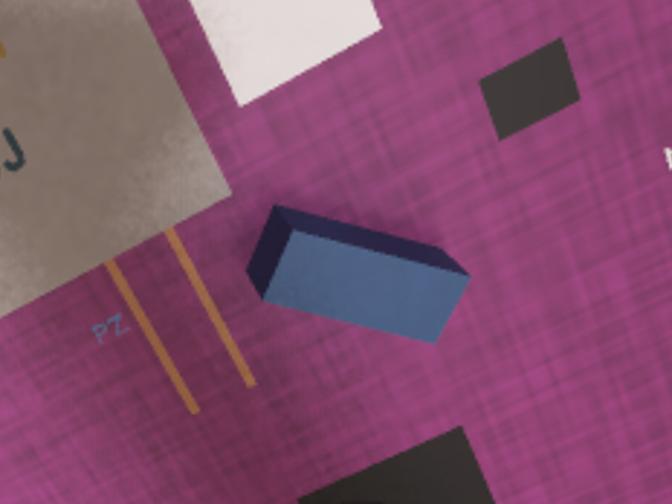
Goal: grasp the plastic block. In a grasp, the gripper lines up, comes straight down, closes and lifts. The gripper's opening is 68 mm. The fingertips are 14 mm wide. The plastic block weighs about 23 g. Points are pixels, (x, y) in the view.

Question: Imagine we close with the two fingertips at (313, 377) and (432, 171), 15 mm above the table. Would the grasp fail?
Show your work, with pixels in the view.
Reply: Way in: clear.
The fingers overlap it by 6 mm from their tips.
Width at the pads: 22 mm
Once gripped, the pads press on it head-on.
Weight: about 23 g
Center of mass: (354, 274), 3 mm horizontally from the middle of where it's gripped
The pads can hold that.
Answer: No
